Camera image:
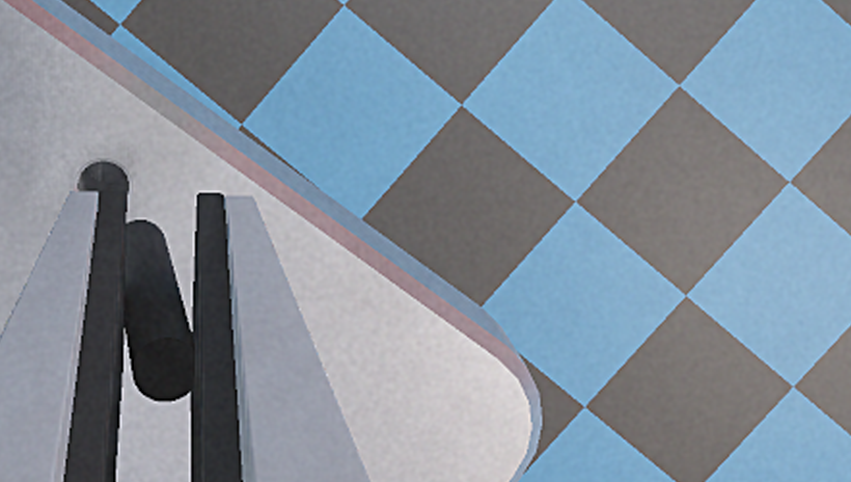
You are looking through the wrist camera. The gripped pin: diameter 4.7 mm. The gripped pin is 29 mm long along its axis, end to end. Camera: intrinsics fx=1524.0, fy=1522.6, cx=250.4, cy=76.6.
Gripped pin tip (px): (139, 245)
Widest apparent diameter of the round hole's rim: 52 px
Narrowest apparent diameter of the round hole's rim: 50 px
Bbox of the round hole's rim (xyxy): [77, 162, 129, 212]
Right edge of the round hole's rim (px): (129, 187)
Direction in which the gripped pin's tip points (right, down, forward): [-0.14, -0.19, 0.97]
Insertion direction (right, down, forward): [-0.05, -0.17, 0.98]
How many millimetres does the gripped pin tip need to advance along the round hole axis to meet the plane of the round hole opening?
Unclear when looking along the axis: probably 11 to 27 mm. A side view would help.
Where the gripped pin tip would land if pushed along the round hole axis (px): (143, 188)
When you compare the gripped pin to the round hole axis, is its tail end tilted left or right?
Right
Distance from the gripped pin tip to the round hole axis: 4.0 mm
